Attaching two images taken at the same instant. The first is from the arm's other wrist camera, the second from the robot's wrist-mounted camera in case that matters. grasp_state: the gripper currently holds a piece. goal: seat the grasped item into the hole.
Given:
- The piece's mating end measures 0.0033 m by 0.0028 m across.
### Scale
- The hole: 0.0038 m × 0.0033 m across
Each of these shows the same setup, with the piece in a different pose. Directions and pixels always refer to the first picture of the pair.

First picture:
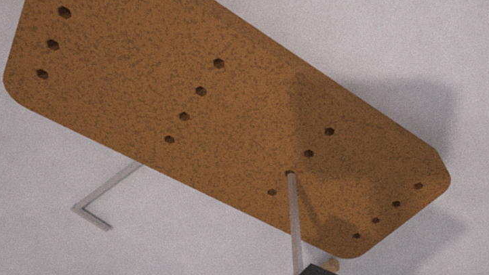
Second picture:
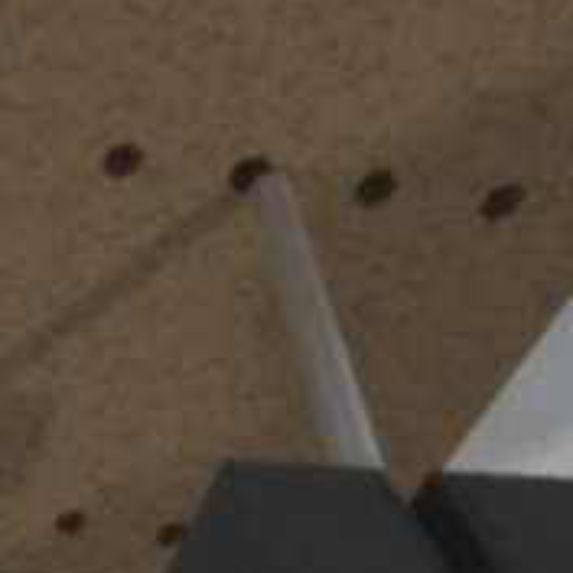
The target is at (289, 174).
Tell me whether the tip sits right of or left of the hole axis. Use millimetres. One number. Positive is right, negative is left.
+1

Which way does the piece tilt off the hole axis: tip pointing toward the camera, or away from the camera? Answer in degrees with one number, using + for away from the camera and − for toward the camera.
-7

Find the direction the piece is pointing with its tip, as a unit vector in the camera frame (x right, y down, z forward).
[-0.08, -0.60, 0.79]

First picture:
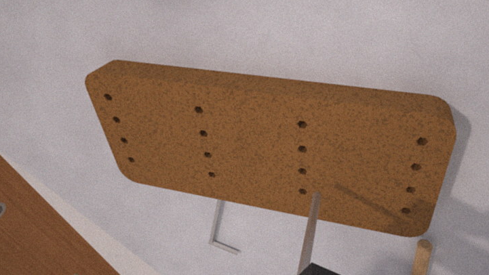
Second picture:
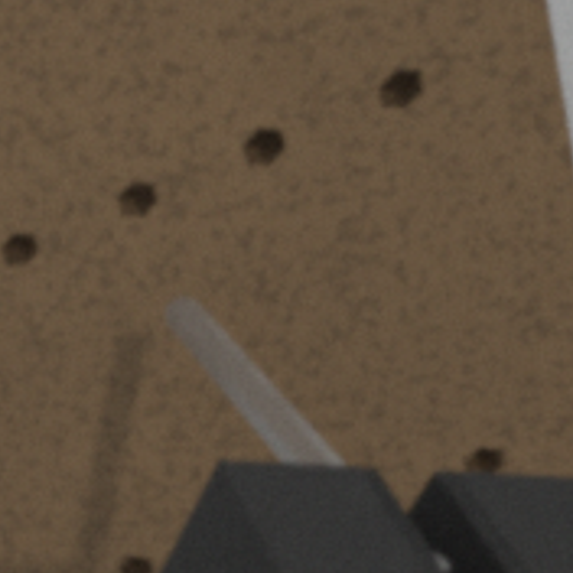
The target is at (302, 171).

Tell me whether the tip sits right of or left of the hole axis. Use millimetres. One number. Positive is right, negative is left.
+8

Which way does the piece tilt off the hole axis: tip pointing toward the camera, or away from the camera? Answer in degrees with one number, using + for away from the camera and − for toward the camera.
+8

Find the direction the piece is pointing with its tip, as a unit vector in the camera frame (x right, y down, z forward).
[0.17, -0.41, 0.90]

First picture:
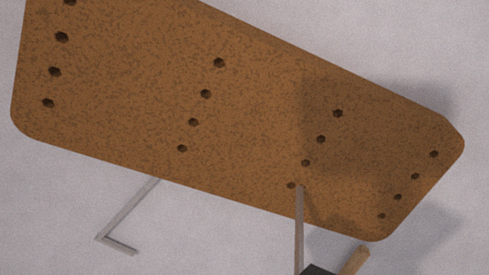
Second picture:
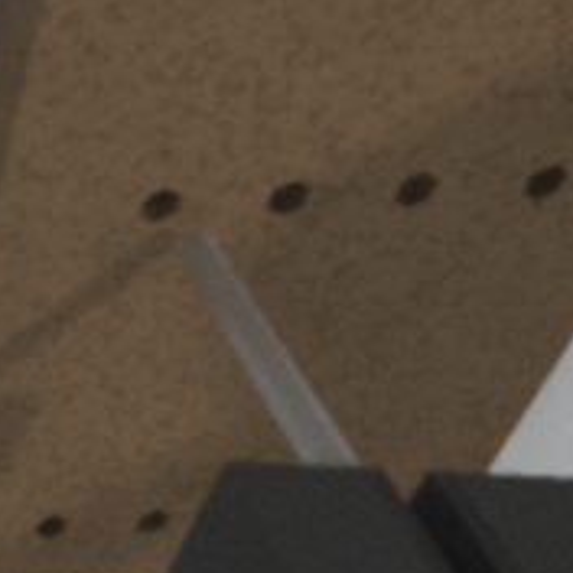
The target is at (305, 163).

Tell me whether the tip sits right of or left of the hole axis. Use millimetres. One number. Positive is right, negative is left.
-3

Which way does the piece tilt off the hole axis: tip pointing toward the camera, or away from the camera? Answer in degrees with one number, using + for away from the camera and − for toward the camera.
+1

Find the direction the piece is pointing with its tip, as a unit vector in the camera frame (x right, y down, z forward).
[0.00, -0.47, 0.88]

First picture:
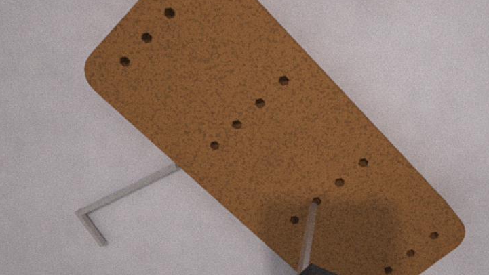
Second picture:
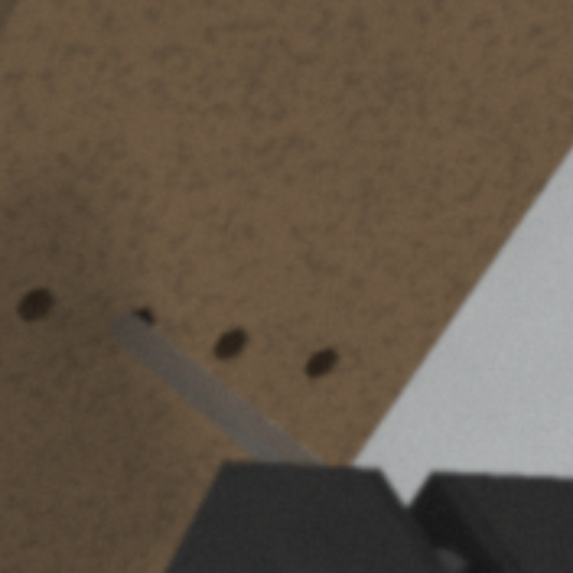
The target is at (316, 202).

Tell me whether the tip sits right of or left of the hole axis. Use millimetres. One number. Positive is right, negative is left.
-1

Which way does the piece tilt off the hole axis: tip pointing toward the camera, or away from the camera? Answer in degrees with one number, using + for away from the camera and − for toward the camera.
-3

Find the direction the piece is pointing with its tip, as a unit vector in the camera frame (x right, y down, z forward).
[0.13, -0.30, 0.95]

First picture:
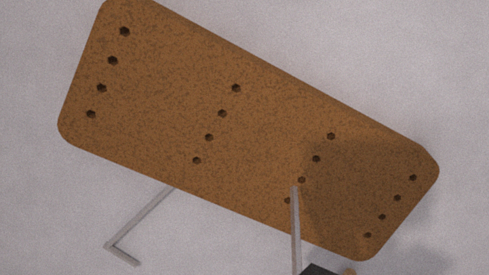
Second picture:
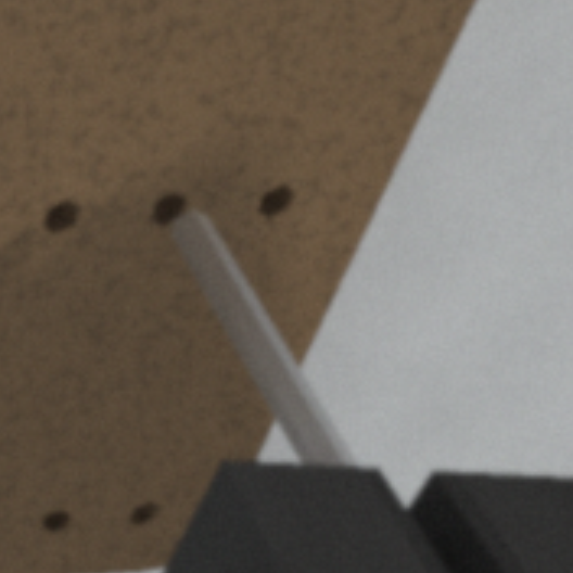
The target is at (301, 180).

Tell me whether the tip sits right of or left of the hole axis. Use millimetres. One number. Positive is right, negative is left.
-4

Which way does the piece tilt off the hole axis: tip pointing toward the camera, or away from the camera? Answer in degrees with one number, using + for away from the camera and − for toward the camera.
-8

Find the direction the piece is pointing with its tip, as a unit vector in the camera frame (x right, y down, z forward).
[-0.05, -0.48, 0.88]

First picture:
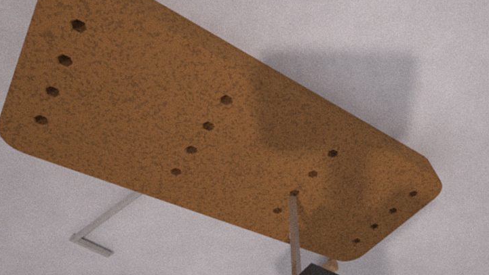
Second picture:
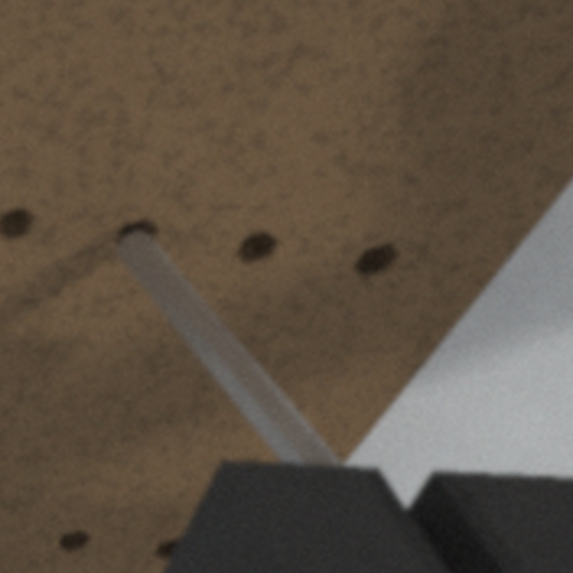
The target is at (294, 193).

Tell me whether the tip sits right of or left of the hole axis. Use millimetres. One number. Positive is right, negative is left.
-1

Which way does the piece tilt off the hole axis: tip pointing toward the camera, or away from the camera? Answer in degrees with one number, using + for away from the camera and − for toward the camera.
+12

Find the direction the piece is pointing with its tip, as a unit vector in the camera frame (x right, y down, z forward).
[-0.06, -0.37, 0.93]
